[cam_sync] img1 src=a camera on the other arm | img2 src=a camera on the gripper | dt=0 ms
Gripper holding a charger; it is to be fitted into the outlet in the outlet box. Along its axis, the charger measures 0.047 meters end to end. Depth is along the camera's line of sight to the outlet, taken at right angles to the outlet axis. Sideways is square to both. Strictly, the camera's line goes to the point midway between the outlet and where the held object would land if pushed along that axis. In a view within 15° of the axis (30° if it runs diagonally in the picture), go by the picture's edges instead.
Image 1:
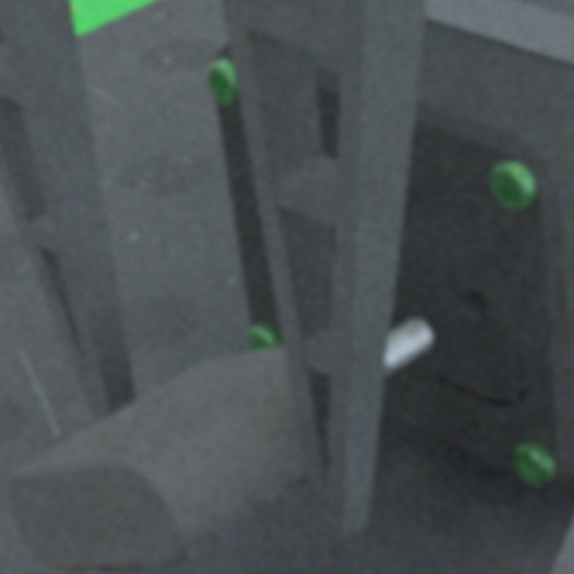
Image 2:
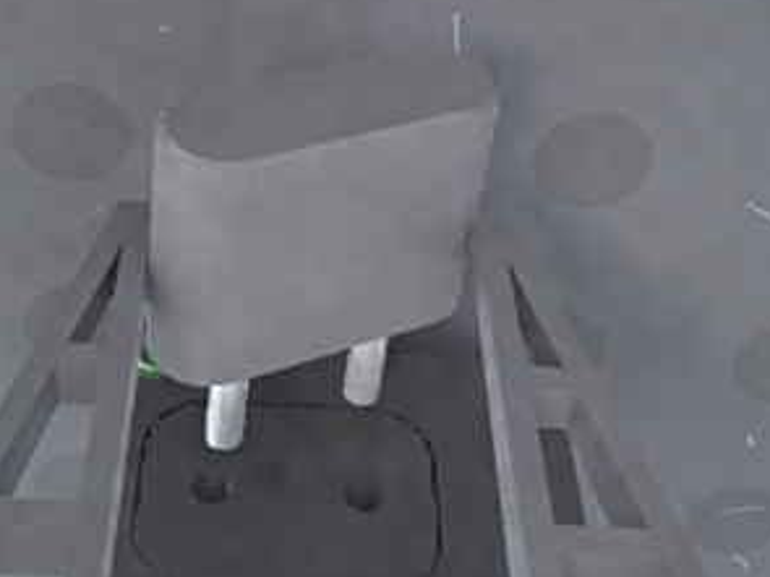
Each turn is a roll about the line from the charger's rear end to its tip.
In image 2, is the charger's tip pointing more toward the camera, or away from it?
Away
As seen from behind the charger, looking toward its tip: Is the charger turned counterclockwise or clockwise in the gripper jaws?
Counterclockwise
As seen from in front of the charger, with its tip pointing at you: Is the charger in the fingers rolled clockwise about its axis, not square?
Yes
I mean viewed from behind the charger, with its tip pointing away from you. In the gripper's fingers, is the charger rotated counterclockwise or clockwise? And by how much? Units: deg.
Counterclockwise, 28°
